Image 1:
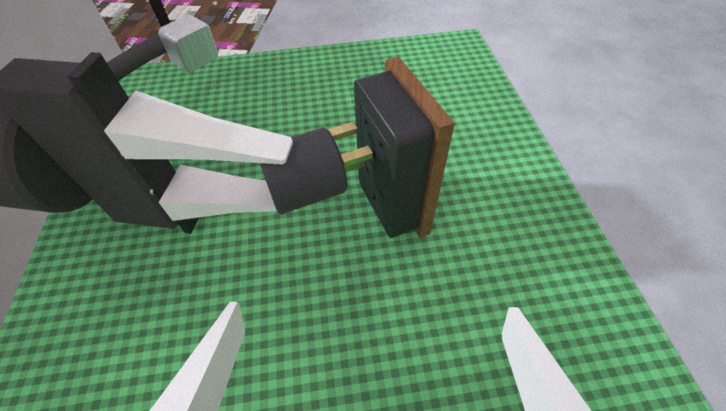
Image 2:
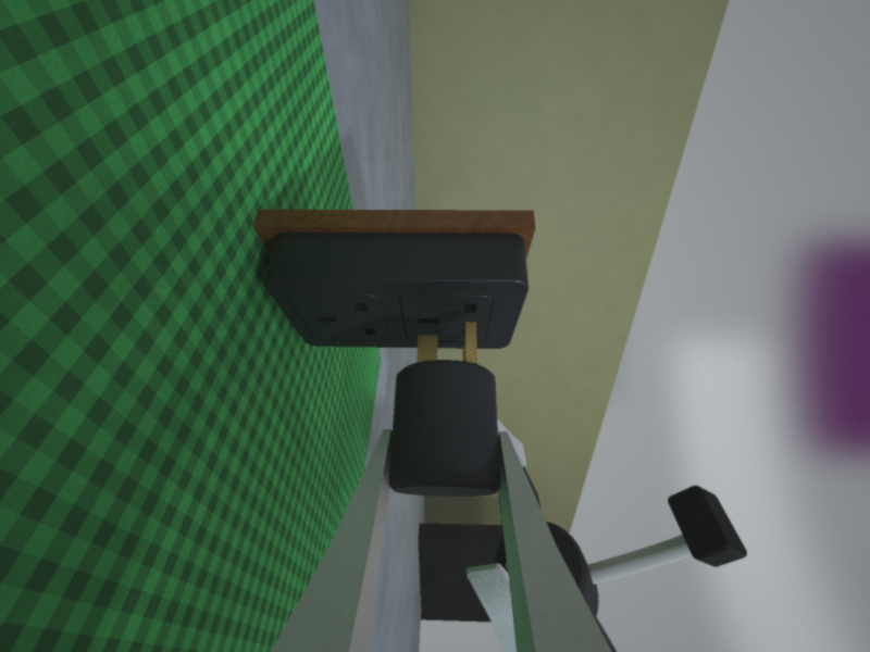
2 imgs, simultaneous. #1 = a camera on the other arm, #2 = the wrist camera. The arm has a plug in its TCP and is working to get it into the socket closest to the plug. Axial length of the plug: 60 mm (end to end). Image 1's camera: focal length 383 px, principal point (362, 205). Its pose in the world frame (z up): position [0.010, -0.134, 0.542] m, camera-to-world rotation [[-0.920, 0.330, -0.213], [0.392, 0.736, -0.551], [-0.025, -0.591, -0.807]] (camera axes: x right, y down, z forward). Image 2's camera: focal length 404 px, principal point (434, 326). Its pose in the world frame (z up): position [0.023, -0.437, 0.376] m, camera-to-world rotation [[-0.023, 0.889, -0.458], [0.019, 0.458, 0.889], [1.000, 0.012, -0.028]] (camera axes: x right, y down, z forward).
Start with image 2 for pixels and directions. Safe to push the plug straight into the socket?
Yes. It's lined up and straight, so push it straight in.
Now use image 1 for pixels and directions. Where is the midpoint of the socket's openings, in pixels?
(374, 146)
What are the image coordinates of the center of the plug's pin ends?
(363, 150)
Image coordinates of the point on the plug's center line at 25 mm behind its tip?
(324, 163)
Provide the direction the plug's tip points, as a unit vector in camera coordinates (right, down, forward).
[0.92, -0.33, 0.21]
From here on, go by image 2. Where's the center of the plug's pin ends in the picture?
(446, 336)
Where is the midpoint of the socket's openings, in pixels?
(446, 321)
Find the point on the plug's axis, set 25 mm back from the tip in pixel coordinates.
(445, 394)
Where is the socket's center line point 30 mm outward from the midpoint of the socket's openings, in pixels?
(445, 389)
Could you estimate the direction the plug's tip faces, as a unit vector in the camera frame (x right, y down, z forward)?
[0.02, -0.89, 0.46]
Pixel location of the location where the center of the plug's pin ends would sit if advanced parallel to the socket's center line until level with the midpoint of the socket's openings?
(446, 321)
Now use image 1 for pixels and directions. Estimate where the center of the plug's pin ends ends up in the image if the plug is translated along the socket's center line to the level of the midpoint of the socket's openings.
(374, 147)
